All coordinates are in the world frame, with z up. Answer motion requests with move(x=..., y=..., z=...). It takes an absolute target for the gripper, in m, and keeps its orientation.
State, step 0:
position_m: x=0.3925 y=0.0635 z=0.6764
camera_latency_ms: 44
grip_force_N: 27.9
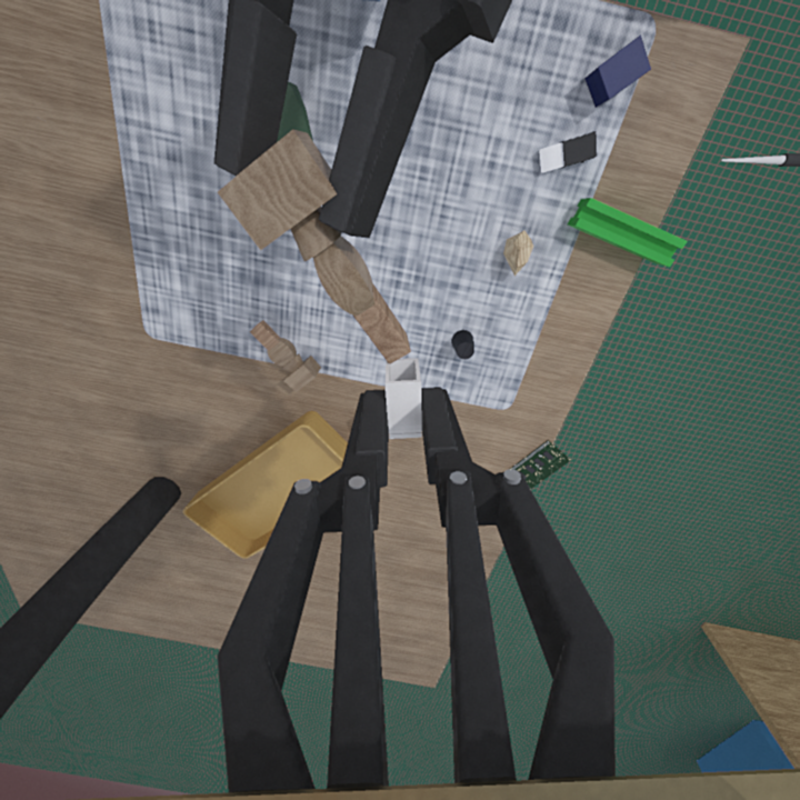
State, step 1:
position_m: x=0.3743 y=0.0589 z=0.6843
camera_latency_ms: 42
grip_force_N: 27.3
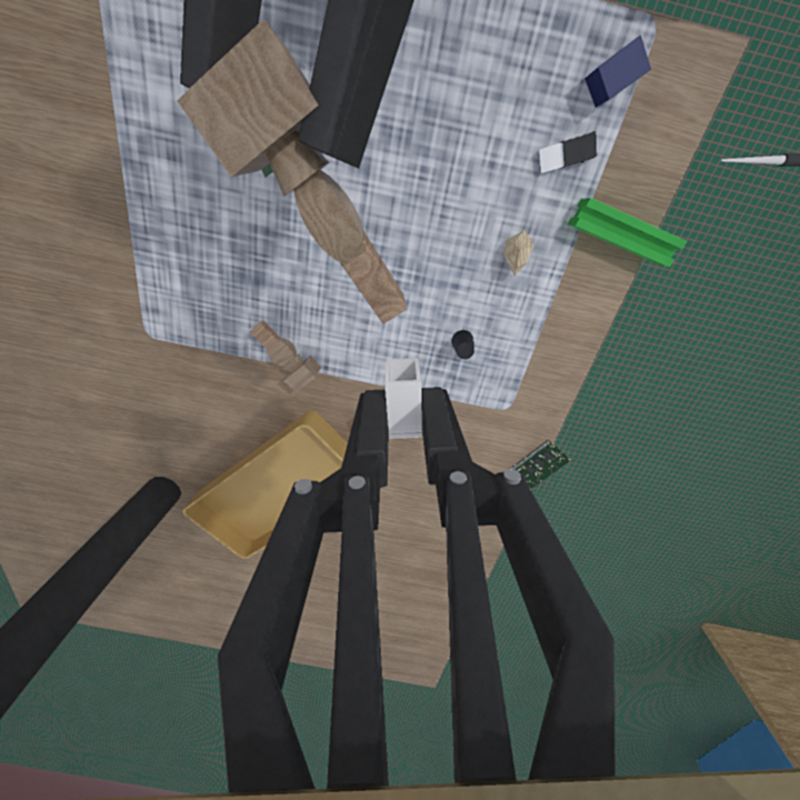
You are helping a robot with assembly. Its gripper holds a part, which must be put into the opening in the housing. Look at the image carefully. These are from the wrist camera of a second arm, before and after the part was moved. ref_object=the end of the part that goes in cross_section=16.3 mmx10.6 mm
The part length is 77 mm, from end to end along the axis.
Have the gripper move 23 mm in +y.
move(x=0.3743, y=0.0819, z=0.6843)
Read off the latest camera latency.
42 ms
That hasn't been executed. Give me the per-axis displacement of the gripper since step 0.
x=-0.0182 y=-0.0046 z=0.0079
